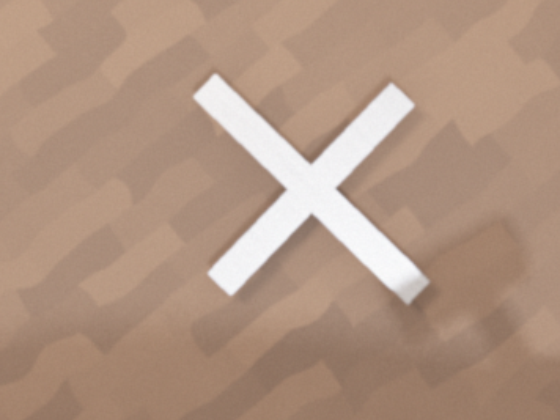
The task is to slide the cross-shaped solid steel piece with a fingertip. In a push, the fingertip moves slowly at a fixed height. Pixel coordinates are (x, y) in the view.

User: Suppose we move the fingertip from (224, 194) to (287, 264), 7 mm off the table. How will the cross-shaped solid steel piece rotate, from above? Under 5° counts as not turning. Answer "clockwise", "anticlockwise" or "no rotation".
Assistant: anticlockwise
